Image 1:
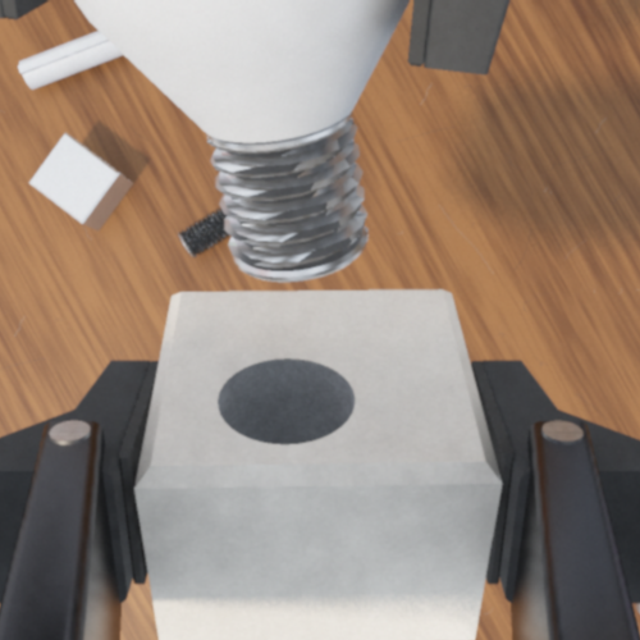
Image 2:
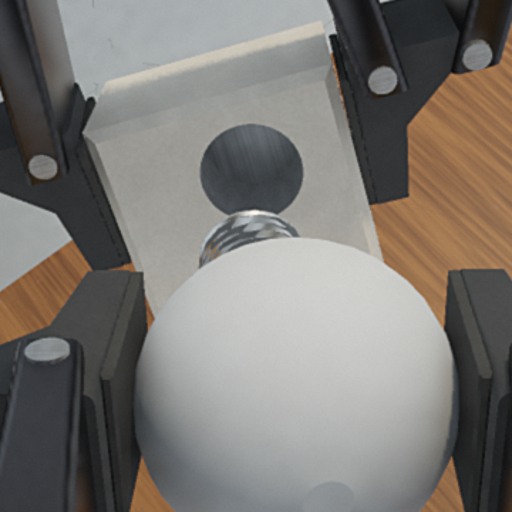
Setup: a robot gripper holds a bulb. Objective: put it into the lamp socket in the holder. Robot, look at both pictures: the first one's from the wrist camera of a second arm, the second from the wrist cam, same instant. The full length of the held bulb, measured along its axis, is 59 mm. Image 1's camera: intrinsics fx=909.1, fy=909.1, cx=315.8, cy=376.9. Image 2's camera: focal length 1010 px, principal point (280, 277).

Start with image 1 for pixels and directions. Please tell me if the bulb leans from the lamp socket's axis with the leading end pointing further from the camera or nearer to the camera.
Nearer

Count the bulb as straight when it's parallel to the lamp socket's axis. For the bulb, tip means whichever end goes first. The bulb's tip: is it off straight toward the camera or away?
Toward, by 2°.

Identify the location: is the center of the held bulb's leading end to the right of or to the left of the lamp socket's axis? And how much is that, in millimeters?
Right, 2.0 mm

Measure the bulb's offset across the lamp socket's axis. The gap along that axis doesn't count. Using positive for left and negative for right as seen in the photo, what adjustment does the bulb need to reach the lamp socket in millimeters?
+2.0 mm

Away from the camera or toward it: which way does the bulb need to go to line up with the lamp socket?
toward

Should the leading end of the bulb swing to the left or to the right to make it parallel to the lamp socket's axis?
Left
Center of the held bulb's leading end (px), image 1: (300, 249)
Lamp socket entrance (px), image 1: (286, 399)
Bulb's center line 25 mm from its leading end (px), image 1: (266, 37)
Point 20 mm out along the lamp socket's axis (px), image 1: (283, 261)
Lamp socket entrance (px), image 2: (251, 173)
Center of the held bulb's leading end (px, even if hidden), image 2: (251, 257)
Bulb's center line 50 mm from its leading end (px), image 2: (312, 451)
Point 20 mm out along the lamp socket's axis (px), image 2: (251, 222)
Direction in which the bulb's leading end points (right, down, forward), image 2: [-0.16, -0.45, 0.88]
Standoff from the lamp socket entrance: 17.8 mm
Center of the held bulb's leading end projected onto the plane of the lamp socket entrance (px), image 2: (251, 211)
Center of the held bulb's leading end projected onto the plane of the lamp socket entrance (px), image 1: (301, 367)

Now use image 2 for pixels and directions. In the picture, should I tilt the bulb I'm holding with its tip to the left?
No

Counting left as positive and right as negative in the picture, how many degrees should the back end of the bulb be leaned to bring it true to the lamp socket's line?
8°
